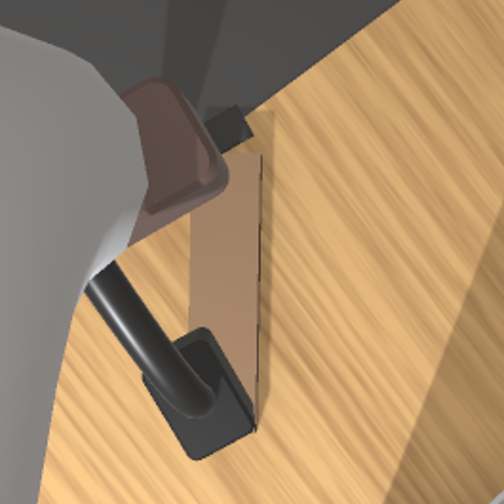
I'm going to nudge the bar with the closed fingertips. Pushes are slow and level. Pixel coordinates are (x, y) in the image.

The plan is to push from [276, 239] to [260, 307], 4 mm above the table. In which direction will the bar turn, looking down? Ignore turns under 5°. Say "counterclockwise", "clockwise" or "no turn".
no turn
